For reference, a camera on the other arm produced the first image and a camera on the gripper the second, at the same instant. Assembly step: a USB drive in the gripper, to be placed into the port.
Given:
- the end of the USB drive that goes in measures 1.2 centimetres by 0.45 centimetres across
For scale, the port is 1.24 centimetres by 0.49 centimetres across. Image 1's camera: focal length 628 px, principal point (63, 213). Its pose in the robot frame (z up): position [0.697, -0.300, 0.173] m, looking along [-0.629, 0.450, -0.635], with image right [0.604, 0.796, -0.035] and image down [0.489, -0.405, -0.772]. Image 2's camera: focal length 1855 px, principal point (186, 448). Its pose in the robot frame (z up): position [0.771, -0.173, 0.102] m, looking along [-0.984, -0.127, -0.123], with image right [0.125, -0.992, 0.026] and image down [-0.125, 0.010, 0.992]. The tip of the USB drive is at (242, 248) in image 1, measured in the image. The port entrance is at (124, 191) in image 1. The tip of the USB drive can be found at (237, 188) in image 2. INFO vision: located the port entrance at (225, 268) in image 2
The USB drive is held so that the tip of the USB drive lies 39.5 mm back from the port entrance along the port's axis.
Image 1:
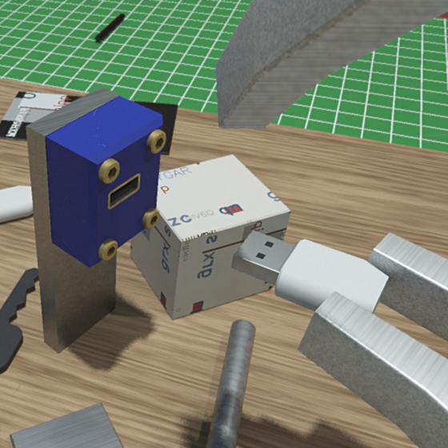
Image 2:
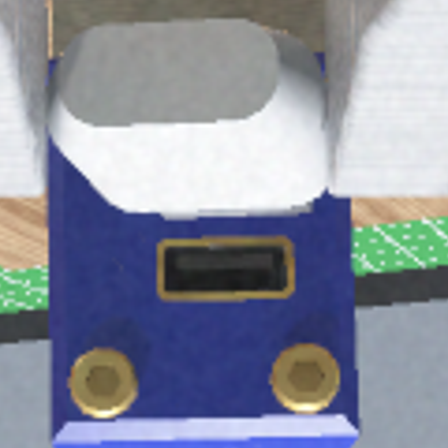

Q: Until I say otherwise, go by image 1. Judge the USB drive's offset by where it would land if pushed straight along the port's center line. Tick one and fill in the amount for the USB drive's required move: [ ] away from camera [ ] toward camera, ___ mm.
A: Away from camera, 1.6 mm
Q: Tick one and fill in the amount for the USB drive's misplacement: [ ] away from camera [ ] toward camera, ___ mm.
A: Toward camera, 1.6 mm
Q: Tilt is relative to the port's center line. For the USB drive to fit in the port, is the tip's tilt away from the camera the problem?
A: No
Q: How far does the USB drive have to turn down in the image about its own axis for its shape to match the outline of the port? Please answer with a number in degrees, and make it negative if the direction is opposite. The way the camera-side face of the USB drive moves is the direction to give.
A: +1.5
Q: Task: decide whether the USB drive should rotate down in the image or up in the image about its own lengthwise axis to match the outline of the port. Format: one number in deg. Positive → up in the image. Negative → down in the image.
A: -1.5
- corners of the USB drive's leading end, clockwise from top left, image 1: (252, 229), (250, 243), (230, 268), (232, 254)
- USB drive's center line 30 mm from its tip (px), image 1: (365, 295)
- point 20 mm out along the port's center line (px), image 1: (179, 221)
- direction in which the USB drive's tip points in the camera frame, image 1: [-0.80, -0.33, 0.50]
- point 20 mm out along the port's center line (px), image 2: (230, 220)
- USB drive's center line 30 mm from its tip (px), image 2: (175, 85)
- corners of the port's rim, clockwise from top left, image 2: (163, 246), (285, 243), (287, 290), (164, 294)
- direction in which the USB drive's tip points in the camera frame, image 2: [0.16, 0.08, 0.98]
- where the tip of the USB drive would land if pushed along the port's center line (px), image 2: (226, 291)
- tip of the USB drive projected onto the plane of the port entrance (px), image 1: (124, 184)
